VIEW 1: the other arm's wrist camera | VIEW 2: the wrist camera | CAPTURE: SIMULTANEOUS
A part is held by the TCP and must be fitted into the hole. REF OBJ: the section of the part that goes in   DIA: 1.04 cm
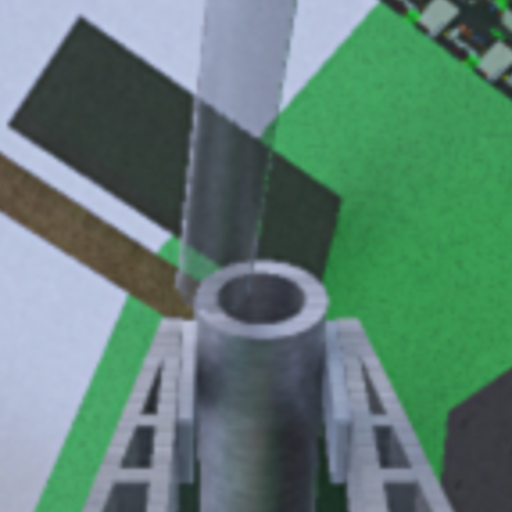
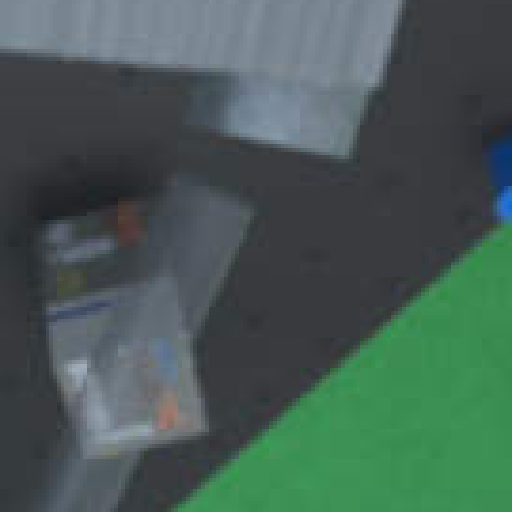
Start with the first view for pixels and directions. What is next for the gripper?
Swing the part's rear end 6° left and 8° away from the camera, pivoting on its tip. Move the part 7 mm right and 7 mm away from the camera. Then push it straight in.
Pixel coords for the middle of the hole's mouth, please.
(261, 298)
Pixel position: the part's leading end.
(213, 290)
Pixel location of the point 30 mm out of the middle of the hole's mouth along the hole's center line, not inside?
(264, 115)
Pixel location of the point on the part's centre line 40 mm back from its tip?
(245, 41)
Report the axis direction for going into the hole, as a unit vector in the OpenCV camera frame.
[0.00, 0.83, 0.56]
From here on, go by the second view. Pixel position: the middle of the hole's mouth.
(264, 141)
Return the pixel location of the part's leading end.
(214, 189)
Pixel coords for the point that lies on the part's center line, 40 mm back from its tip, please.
(79, 485)
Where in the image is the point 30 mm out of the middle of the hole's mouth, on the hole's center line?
(193, 382)
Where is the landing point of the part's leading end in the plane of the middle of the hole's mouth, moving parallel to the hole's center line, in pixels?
(230, 133)
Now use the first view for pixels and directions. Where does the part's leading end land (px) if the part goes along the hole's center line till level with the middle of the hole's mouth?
(213, 325)
